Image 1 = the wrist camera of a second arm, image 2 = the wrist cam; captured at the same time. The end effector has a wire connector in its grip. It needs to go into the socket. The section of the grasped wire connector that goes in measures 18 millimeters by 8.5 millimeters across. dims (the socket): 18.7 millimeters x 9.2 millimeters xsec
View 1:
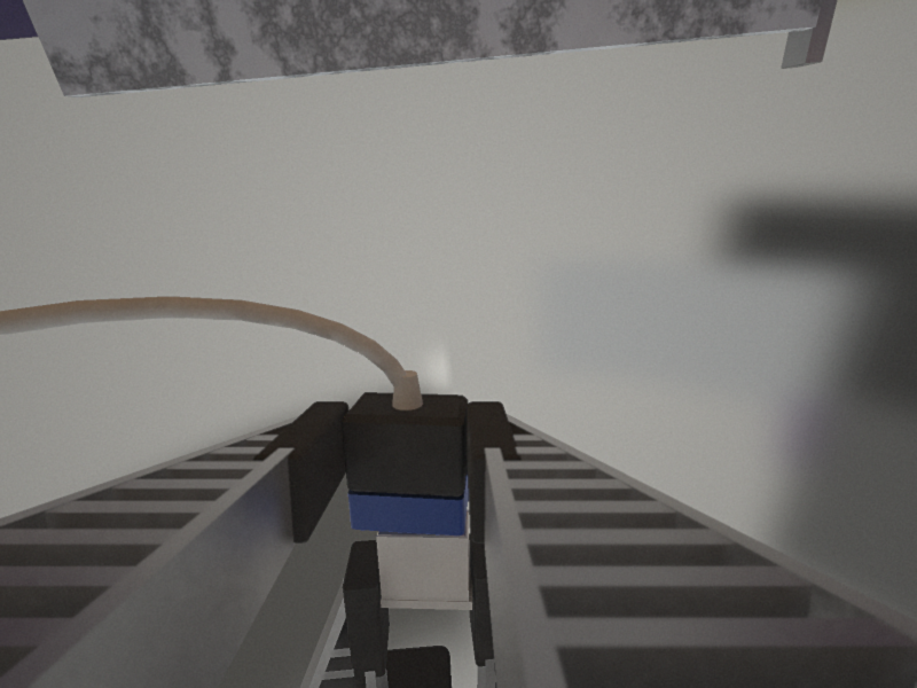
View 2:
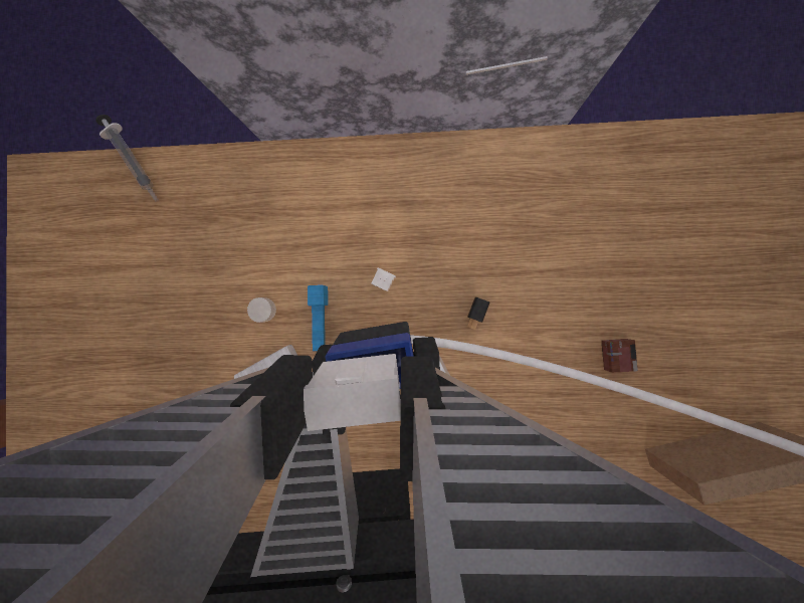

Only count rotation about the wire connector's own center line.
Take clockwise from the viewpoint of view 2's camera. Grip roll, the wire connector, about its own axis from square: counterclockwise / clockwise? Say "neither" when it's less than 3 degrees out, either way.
counterclockwise
